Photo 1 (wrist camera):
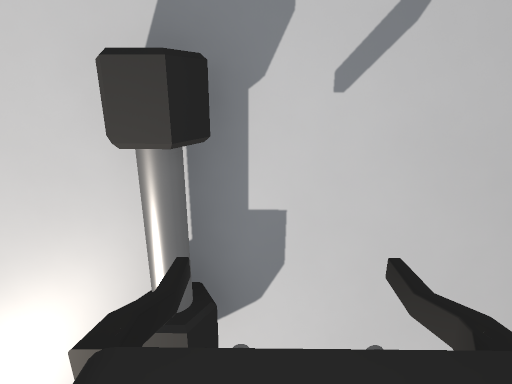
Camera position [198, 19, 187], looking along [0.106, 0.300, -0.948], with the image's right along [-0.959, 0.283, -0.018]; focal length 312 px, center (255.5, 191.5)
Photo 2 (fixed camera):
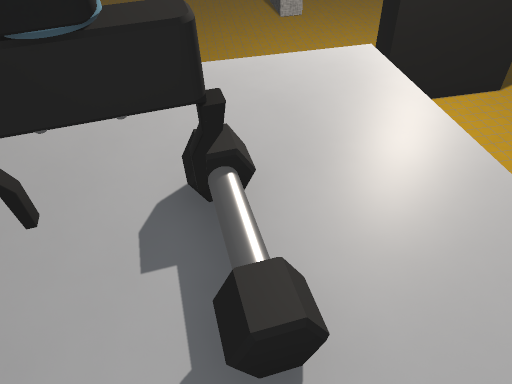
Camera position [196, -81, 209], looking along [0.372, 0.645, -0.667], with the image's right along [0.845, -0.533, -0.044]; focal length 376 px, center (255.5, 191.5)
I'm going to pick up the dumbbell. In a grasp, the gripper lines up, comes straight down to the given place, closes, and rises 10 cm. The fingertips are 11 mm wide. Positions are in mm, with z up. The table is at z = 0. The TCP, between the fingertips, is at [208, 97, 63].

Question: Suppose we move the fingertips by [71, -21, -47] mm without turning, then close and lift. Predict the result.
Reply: It's held firmly, and lifts cleanly.

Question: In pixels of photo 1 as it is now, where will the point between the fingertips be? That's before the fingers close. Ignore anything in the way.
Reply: [157, 223]

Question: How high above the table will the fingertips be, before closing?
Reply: 16 mm

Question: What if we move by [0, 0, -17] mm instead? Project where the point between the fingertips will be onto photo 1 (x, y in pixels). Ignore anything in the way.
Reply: [284, 248]

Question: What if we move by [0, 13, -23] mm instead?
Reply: [290, 264]
